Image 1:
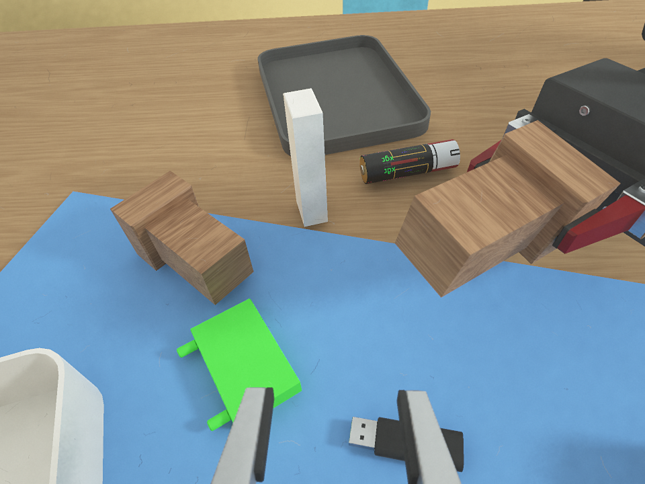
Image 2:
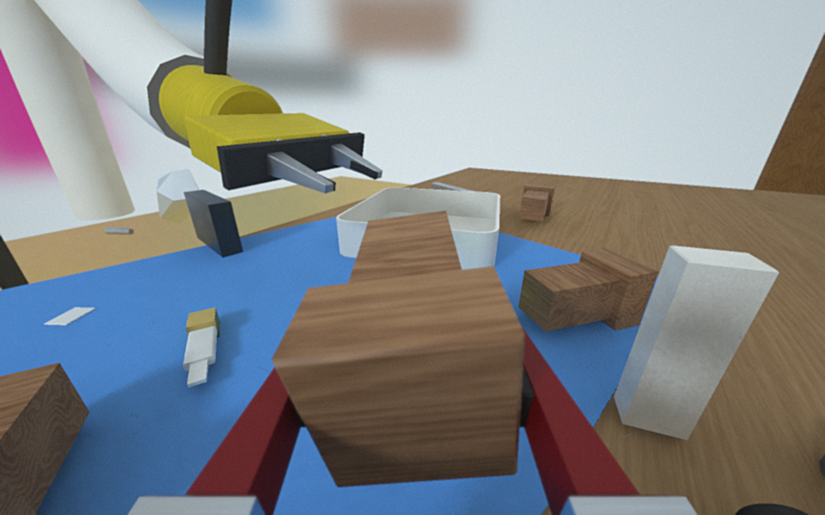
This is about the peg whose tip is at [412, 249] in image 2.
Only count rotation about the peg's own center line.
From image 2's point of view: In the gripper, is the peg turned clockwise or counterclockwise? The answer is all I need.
Counterclockwise
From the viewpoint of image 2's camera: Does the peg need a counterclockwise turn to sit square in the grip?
No
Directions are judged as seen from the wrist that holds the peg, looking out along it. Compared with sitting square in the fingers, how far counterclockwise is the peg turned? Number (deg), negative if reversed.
7.9
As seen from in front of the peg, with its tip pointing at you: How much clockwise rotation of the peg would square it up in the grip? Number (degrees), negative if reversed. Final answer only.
-7.9
